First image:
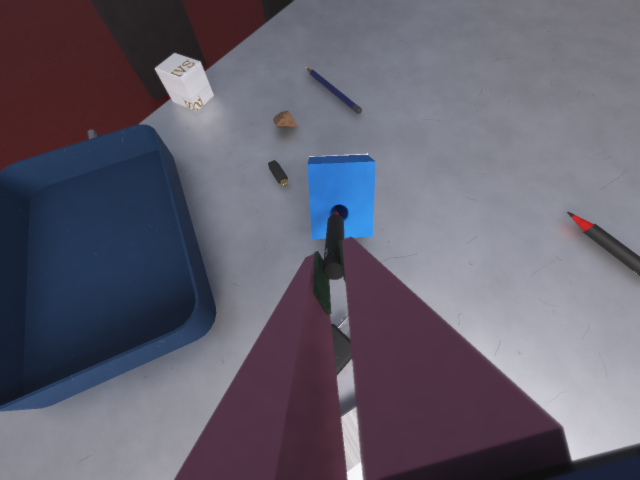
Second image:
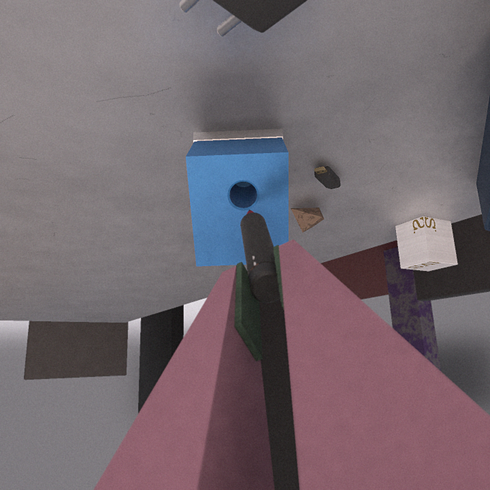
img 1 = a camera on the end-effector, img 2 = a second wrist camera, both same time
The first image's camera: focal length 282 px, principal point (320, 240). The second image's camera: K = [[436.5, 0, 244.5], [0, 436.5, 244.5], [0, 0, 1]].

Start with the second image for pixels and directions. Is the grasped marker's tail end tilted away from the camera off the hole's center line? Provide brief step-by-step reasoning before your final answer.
Leading end at (249, 210)
50 mm back along its center line: (257, 243)
If it were straight, that would be at (250, 248)
The difference has a component of 4.3 px toward the camera
At about 2.05 px/mm, that's 4.3 / 2.05 = 2.1 mm
Its tail end leans asin(2.1 / 50) = 2° that way, so its leading end points away from the camera
Answer: No
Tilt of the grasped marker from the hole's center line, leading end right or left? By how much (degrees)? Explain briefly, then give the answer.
Leading end at (249, 210)
50 mm back along its center line: (257, 243)
If it were straight, that would be at (250, 248)
The difference has a component of 6.9 px right
At about 2.25 px/mm, that's 6.9 / 2.25 = 3.1 mm
Its tail end leans asin(3.1 / 50) = 4° that way, so its leading end points left
Answer: Left, 4 deg
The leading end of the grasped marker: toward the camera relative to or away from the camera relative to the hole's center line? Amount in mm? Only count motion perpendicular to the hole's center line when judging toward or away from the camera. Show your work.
The second image: leading end at (249, 210), hole at (243, 195)
The first image: leading end at (335, 211), hole at (339, 213)
Let g be the gap along the axis, d the offset away from the second image's camera, and s the offset to the right in the second image
s ≈ 3.5 mm
In the second image it looks 8.3 mm out along the axis: 0.3 g + 0.95 d - 0.02 s = 8.3
In the first image it looks -2.5 mm out along the axis: 0.32 g - 0.93 d - 0.19 s = -2.5
Solving: g = 10.4 mm, d = 5.5 mm
Answer: Away, 5.5 mm
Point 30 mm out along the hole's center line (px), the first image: (341, 225)
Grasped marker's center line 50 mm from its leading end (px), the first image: (335, 236)
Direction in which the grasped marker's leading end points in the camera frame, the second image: [-0.06, -0.36, 0.93]
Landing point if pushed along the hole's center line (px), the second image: (249, 204)
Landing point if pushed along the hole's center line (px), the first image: (335, 207)
